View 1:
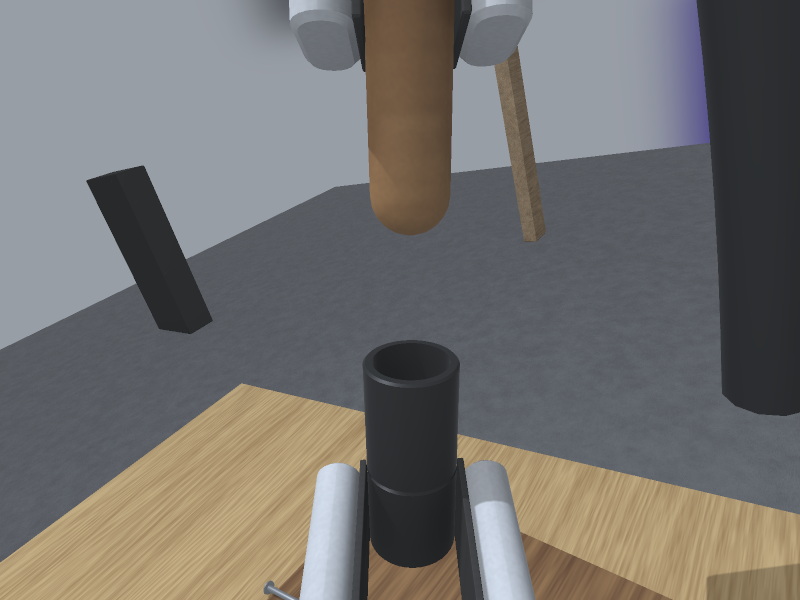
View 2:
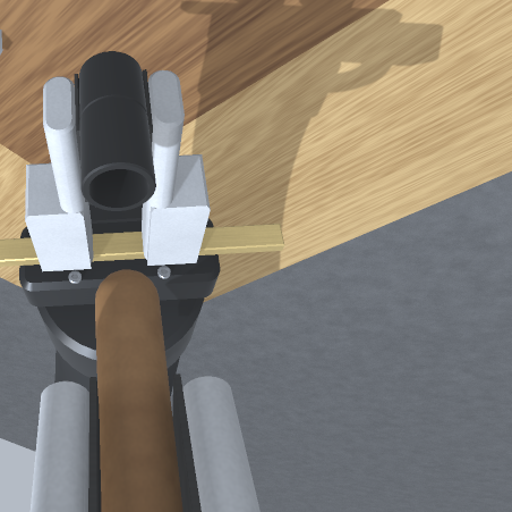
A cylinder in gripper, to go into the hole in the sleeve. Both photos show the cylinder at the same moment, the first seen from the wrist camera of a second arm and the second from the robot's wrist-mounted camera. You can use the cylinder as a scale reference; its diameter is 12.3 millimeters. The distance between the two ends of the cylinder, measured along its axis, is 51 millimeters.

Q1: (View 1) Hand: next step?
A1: It's lined up and straight, so push it straight in.
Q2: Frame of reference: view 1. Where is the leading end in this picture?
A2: (410, 233)
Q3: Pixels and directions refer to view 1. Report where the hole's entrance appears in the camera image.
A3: (411, 360)
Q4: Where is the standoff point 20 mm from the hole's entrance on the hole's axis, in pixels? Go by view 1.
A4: (410, 247)
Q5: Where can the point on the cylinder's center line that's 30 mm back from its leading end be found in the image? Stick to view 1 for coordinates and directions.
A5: (409, 18)
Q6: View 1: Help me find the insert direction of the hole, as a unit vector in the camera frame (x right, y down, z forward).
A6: [0.01, 0.93, 0.37]
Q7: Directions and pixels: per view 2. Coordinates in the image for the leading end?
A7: (125, 274)
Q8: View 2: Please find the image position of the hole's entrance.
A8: (118, 189)
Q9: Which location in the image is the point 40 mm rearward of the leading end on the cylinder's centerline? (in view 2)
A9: (141, 501)
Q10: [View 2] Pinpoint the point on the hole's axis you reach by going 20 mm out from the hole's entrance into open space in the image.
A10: (124, 266)
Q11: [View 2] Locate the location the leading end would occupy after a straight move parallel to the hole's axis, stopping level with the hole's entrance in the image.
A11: (118, 187)
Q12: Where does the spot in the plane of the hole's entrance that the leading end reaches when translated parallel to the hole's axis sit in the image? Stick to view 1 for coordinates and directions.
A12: (411, 359)
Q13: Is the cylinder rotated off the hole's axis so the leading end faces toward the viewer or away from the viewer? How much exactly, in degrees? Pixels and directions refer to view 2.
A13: 0°
